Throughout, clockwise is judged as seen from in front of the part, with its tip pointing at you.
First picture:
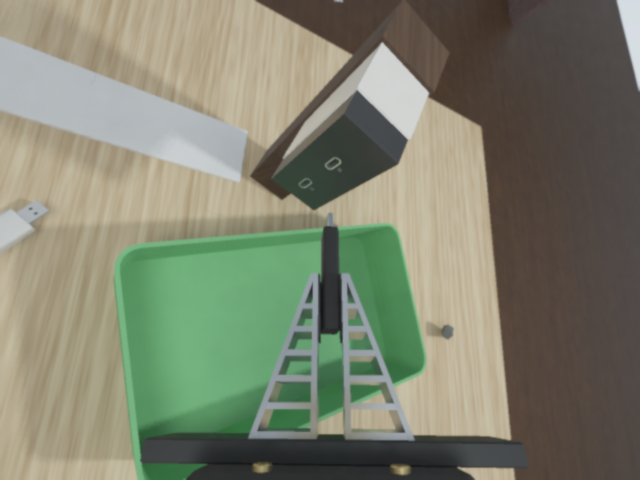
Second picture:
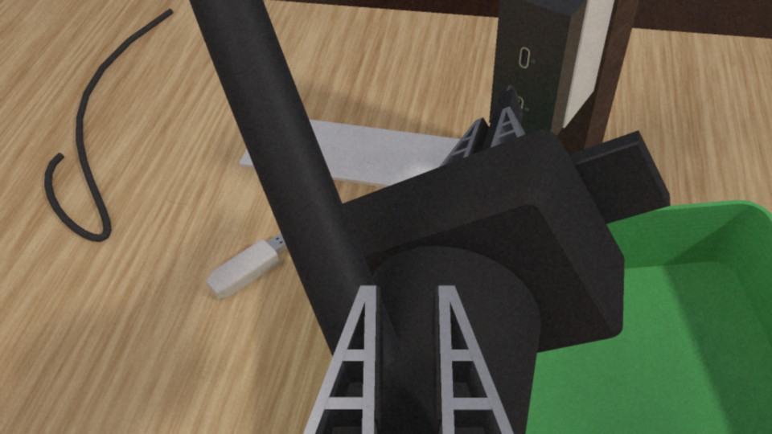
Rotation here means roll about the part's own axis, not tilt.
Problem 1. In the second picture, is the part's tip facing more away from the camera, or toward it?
away

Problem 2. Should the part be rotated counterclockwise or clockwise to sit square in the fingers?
clockwise

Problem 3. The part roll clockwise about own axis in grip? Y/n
no

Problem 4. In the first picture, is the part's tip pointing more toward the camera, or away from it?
away
